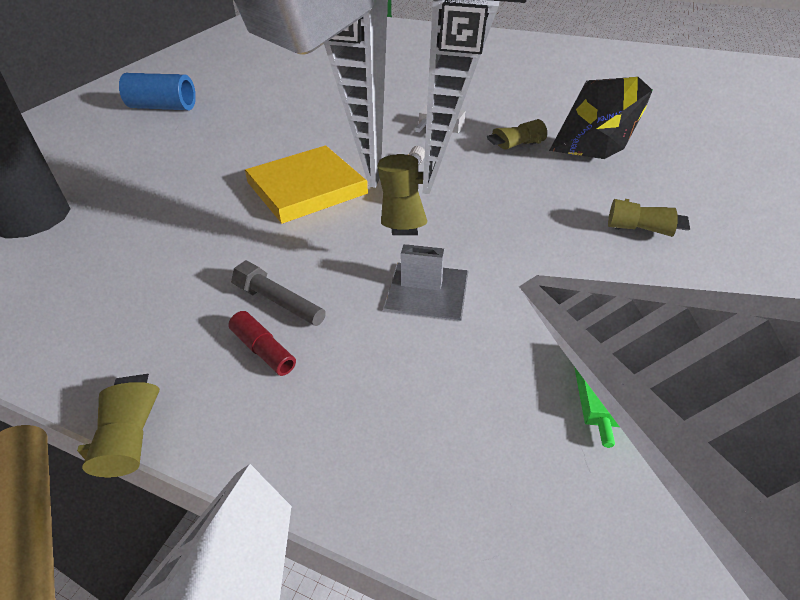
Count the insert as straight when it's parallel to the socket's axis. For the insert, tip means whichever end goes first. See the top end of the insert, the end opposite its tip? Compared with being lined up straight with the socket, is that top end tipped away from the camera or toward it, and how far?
Toward the camera, 2 degrees.
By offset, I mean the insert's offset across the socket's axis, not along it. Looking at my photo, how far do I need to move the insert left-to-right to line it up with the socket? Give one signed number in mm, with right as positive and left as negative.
+9.8 mm
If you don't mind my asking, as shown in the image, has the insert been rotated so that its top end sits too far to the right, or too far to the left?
Its top end sits 5° too far to the left.
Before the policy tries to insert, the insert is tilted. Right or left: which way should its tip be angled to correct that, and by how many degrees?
Left, 5 degrees
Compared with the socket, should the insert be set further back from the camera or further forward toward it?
Further forward
